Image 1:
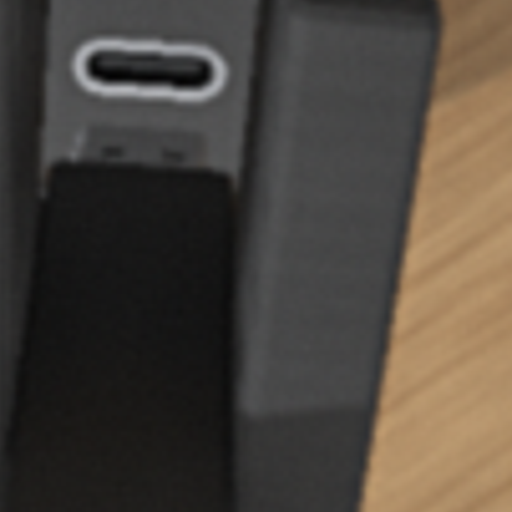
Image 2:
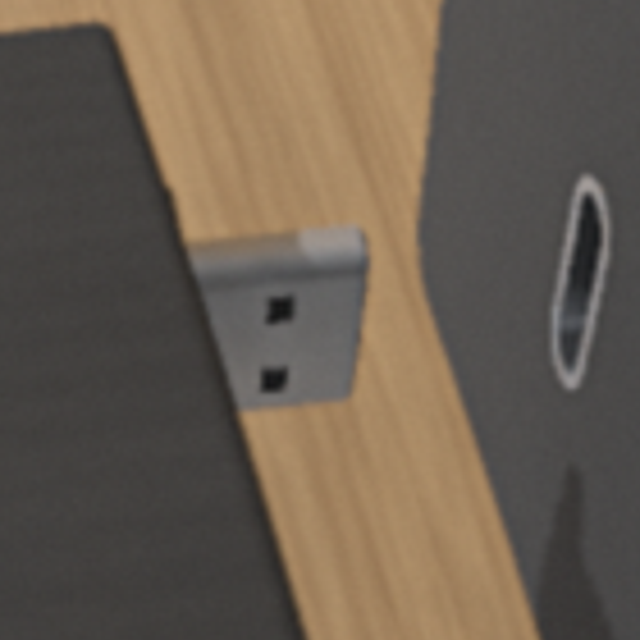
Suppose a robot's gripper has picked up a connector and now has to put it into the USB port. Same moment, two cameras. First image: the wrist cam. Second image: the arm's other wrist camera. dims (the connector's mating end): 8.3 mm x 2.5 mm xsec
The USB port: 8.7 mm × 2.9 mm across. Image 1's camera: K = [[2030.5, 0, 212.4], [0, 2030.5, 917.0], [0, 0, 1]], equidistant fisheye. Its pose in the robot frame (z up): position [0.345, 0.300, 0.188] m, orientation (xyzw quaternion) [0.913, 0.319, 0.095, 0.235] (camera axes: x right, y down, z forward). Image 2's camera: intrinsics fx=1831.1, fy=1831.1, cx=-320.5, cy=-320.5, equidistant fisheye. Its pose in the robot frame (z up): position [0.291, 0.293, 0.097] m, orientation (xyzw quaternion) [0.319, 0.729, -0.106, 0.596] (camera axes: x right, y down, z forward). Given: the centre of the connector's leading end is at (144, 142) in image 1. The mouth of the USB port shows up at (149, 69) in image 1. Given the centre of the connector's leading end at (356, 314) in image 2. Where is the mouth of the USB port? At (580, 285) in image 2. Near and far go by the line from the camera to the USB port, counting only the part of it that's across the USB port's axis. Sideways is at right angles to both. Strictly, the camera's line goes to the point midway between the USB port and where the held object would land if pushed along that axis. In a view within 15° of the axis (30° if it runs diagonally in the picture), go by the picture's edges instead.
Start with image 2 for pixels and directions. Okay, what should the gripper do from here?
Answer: It's lined up and straight, so slide it straight in.

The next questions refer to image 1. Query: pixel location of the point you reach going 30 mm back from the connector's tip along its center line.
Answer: (119, 455)

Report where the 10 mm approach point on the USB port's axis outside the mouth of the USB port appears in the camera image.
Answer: (143, 149)

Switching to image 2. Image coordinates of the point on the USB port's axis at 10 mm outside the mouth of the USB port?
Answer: (335, 317)

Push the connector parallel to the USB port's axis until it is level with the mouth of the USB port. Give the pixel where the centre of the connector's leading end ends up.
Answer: (580, 285)

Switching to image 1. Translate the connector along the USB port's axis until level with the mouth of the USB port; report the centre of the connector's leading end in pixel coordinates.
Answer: (149, 69)
